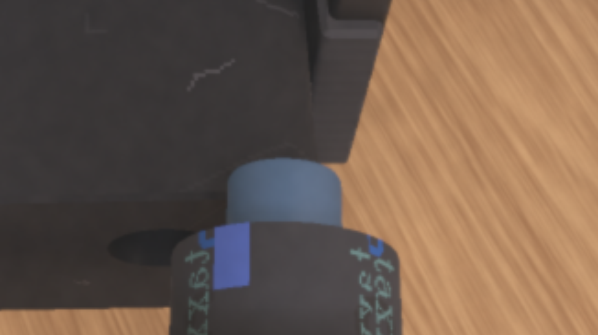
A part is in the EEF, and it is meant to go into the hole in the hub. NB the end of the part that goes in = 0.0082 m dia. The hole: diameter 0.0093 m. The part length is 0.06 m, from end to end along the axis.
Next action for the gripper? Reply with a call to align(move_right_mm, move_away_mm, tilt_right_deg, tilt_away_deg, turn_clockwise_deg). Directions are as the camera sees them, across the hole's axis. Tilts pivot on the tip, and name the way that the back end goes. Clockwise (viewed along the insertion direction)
align(-9.6, 15.7, 4, 0, 0)
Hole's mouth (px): (162, 248)
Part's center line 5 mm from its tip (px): (284, 245)
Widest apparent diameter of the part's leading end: 108 px
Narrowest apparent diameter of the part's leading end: 40 px
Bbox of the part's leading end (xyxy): [230, 158, 338, 198]
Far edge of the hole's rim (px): (165, 266)
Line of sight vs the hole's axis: 70.8°
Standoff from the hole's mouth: 0.6 mm
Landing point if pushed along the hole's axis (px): (283, 171)
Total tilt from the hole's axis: 3.8°
